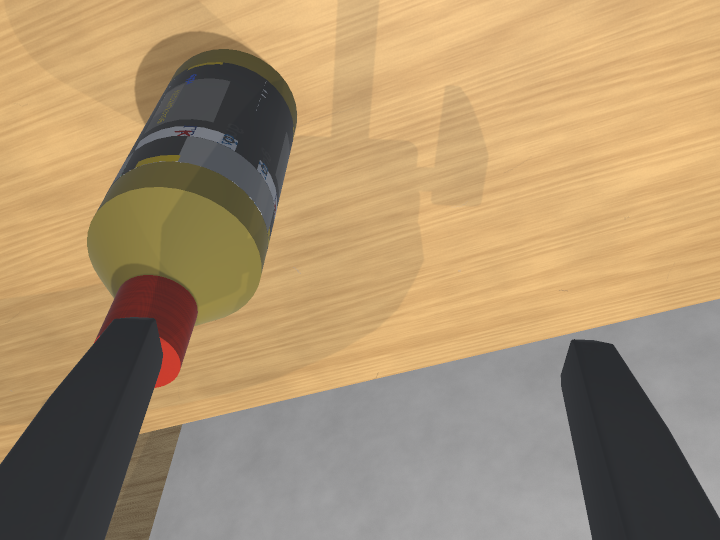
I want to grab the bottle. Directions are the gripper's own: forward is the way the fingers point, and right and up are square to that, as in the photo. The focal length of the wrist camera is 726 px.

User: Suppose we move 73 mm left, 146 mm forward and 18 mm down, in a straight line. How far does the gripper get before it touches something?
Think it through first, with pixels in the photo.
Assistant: Path of the gripper's tip: (361, 348) to (159, 57)
Height above the table: 243 mm to 97 mm
Nothing is in the way.
Answer: All the way

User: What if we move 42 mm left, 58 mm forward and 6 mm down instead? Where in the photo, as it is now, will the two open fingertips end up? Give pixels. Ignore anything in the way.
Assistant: (47, 168) and (330, 181)

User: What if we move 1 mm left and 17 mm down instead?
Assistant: (171, 407) and (541, 426)
